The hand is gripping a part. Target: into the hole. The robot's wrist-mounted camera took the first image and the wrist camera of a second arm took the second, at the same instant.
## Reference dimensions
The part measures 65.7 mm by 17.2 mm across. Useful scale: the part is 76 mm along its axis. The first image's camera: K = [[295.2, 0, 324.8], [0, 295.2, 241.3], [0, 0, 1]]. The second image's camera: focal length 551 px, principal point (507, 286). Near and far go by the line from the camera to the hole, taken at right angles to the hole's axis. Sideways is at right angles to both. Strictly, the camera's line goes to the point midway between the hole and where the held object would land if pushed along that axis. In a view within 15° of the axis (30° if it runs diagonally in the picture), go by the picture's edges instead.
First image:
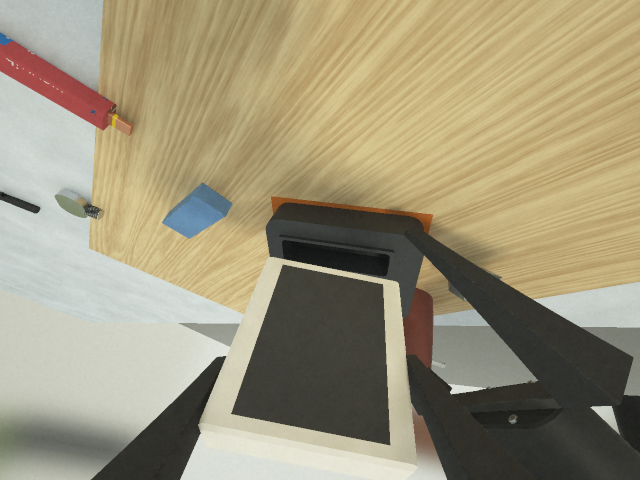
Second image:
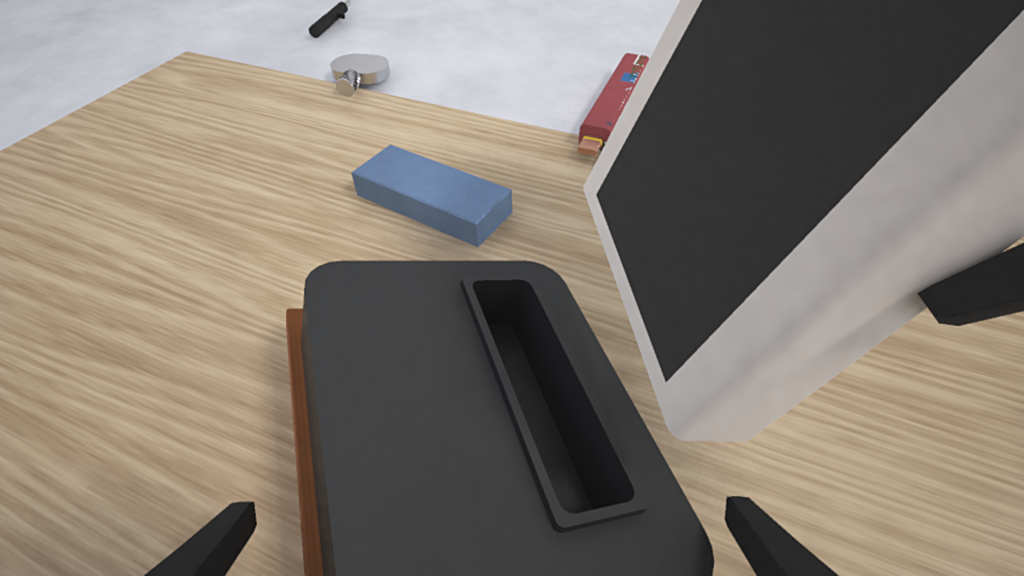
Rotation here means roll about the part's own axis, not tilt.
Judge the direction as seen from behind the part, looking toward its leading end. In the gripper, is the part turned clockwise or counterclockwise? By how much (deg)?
Clockwise, 9.0°
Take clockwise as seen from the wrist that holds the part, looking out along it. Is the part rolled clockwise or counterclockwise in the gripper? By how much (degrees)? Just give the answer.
Clockwise, 9.0°
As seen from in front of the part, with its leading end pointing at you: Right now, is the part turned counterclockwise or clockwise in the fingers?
Counterclockwise
